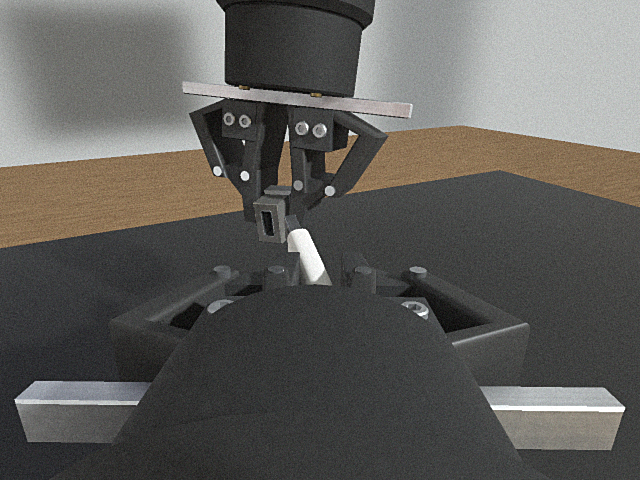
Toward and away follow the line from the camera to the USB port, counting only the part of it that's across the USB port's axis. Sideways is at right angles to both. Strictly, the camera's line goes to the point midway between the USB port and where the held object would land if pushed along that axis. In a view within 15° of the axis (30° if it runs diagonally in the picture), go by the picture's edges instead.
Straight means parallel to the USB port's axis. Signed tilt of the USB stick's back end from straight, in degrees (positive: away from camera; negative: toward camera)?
-16°
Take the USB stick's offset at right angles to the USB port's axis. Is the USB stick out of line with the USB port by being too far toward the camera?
Yes
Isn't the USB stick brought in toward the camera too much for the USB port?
Yes
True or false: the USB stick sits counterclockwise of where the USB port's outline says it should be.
False.
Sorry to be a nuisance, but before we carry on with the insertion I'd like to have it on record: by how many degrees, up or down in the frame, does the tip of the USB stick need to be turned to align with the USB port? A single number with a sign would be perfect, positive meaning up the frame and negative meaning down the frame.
-37°
